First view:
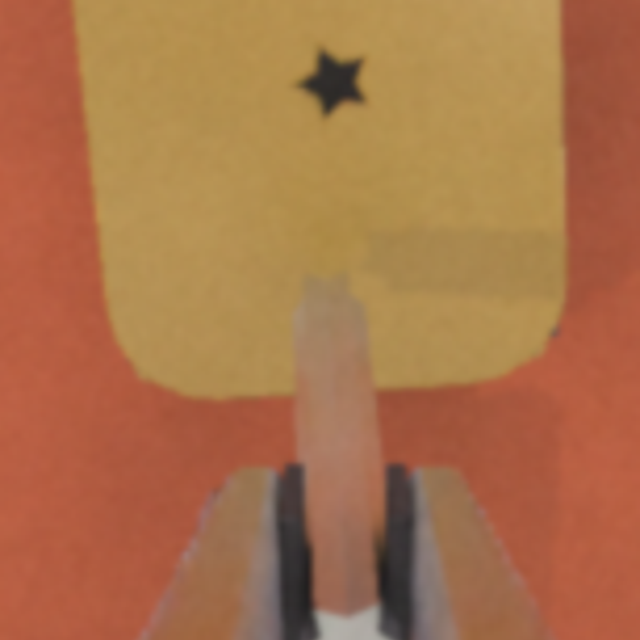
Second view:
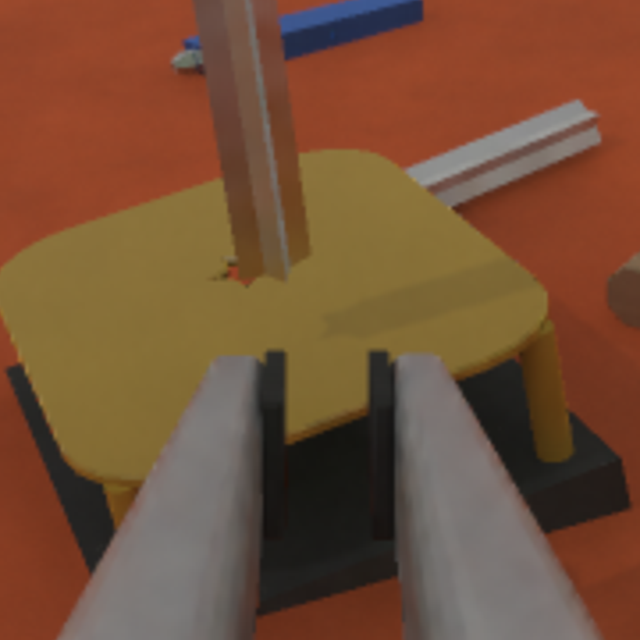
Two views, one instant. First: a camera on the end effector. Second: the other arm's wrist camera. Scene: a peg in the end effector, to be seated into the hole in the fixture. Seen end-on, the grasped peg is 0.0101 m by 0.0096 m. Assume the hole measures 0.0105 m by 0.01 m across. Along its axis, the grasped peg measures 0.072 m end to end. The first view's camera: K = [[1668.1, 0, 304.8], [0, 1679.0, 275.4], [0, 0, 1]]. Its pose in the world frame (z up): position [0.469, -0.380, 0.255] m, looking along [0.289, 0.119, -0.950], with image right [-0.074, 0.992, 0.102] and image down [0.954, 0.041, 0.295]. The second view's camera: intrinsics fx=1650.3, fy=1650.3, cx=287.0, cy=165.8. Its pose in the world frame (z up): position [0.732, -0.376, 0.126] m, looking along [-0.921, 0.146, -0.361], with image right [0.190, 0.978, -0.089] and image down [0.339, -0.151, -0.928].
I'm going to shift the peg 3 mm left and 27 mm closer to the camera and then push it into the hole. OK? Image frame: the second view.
No. That move goes the wrong way. Tilt the peg's back end 3° left and 9° farther from the camera, pivoting on its tip. Turn it 20° clockwise, as seen from its back end. Shift the peg 3 mm left and 27 mm farther from the camera. Then slide it straight in.
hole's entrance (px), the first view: (334, 84)
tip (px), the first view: (328, 298)
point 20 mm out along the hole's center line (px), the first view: (334, 114)
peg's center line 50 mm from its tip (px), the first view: (342, 513)
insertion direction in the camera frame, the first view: [0.02, -0.30, 0.95]
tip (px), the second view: (271, 261)
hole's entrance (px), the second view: (247, 266)
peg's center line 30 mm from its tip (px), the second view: (240, 60)
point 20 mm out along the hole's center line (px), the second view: (217, 144)
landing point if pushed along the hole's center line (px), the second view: (291, 348)
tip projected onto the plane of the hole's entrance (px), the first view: (328, 269)
